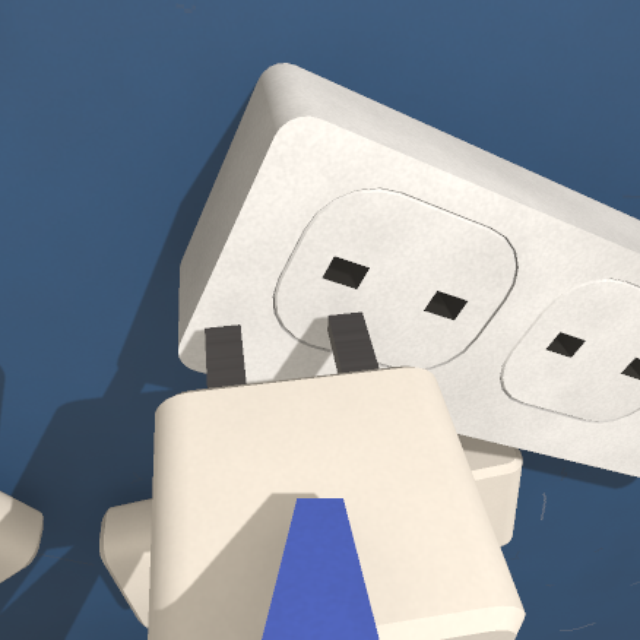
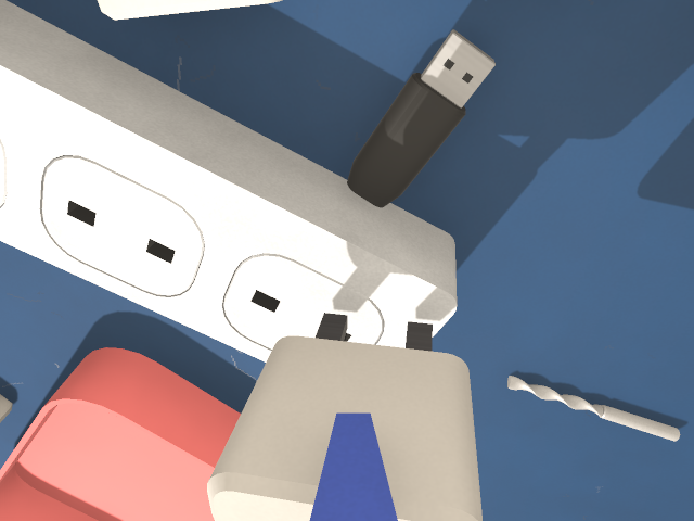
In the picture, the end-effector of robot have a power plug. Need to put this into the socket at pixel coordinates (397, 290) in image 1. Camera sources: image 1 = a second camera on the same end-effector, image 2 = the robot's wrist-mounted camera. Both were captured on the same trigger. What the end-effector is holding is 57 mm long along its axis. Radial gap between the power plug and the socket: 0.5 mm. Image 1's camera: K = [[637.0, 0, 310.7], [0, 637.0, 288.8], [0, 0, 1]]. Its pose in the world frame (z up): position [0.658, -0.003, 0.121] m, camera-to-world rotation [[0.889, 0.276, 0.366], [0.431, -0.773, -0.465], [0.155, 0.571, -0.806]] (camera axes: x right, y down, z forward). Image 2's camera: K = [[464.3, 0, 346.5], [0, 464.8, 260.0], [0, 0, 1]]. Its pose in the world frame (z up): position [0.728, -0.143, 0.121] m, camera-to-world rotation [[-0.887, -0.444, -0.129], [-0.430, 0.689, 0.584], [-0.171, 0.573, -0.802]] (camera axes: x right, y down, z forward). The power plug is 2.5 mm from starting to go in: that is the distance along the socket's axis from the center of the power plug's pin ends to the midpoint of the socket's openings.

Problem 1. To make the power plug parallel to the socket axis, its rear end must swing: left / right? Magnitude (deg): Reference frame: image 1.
2 deg right
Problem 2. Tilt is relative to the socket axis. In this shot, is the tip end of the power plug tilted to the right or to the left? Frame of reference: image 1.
It's tilted to the right.
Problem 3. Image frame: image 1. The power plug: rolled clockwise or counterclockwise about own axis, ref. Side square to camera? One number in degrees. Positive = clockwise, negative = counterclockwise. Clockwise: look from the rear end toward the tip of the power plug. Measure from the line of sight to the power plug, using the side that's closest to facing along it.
5
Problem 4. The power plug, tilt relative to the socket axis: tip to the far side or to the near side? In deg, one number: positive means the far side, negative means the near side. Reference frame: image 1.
-7
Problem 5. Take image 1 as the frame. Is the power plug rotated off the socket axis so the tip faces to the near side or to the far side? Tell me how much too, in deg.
7 deg to the near side
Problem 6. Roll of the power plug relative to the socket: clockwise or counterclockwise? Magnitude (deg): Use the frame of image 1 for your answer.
27 deg counterclockwise
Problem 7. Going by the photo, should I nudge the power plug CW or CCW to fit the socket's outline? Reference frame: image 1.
Nudge it 27° CW.
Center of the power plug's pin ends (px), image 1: [284, 325]
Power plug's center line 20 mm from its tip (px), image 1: [299, 415]
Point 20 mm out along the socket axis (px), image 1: [430, 361]
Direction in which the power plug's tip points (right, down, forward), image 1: [-0.15, -0.67, 0.73]
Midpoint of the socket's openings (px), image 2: [301, 318]
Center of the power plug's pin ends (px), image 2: [377, 323]
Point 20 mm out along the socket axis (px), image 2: [280, 373]
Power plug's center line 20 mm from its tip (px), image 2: [367, 375]
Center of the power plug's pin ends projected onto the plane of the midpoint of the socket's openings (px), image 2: [378, 317]
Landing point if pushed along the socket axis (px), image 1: [282, 317]
